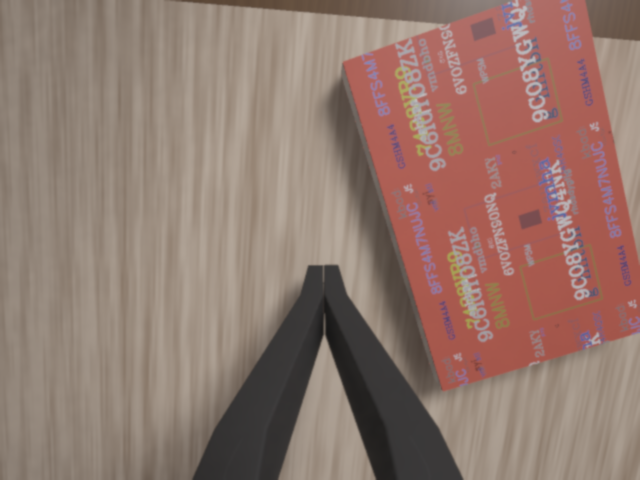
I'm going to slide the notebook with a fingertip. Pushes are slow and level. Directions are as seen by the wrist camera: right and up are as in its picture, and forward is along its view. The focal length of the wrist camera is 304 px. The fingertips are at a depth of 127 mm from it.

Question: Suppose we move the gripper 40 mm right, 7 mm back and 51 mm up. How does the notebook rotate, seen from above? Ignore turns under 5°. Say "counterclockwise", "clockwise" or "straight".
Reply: clockwise

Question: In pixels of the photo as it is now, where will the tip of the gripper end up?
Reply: (424, 157)

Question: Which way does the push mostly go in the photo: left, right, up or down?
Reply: up

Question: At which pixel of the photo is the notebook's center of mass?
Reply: (497, 201)

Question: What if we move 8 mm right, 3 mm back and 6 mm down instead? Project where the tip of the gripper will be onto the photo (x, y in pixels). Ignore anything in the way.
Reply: (343, 299)
